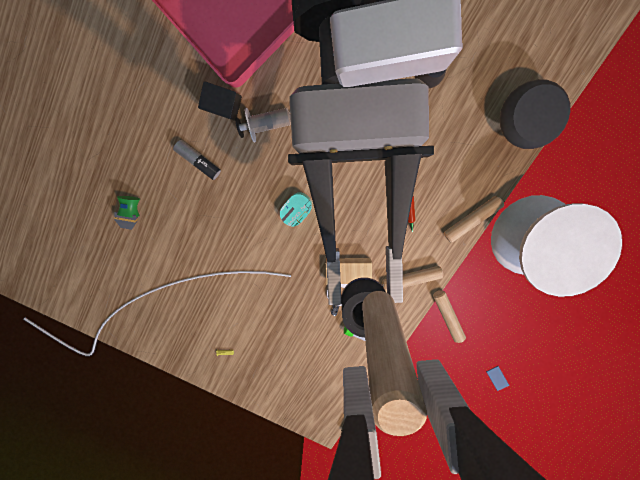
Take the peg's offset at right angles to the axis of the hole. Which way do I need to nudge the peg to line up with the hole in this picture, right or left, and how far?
Left, 8 mm
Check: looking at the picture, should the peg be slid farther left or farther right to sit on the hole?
Farther left
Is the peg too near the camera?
Yes
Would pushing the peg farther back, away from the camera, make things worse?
No
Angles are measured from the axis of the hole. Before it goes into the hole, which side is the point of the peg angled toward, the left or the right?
It's angled toward the right.
